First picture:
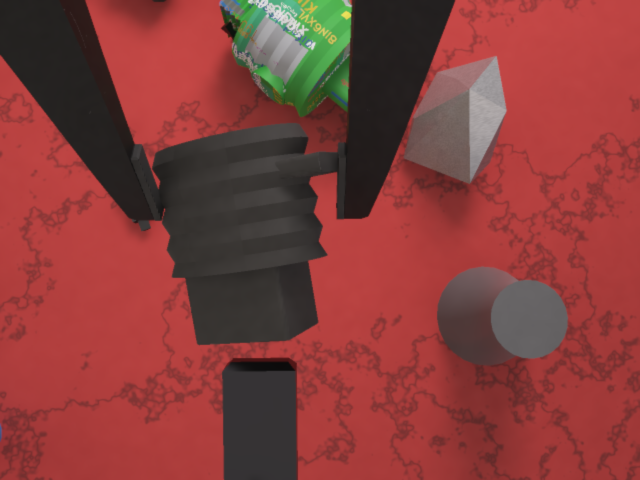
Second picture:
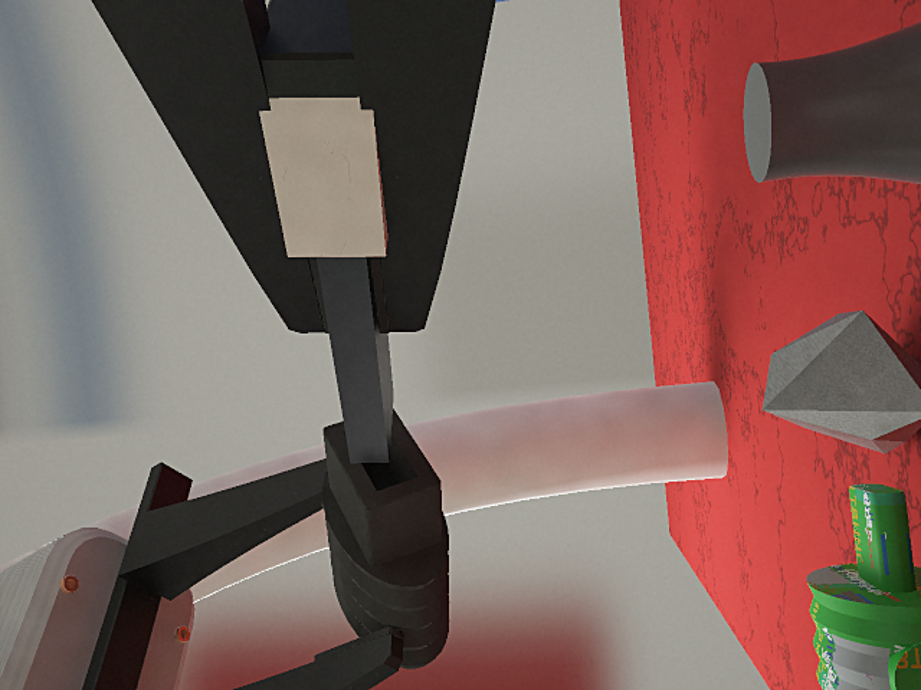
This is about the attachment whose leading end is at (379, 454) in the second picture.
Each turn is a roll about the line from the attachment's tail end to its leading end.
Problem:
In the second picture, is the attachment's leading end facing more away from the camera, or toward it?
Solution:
toward
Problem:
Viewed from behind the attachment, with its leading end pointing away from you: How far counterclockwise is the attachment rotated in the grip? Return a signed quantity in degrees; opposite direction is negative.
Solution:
-26
